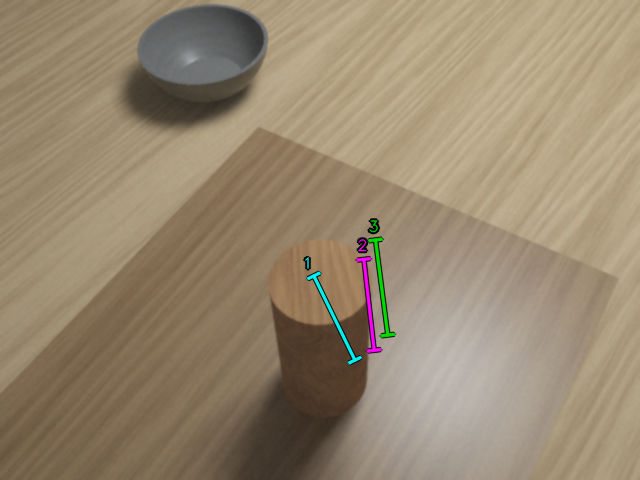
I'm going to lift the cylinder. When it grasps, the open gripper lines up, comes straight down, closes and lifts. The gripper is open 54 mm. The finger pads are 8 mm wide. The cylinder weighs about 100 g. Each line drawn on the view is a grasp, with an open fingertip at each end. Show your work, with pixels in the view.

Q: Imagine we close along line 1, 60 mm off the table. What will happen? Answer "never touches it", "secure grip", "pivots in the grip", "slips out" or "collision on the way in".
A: Open fingertips: (313, 275) and (354, 360)
Way in: clear.
The fingers overlap it by 35 mm from their tips.
Width at the pads: 46 mm
Once gripped, the pads press on it about 5° from head-on.
Weight: about 100 g
Center of mass: (322, 333), 6 mm horizontally from the middle of where it's gripped
The pads can hold that.
Answer: secure grip
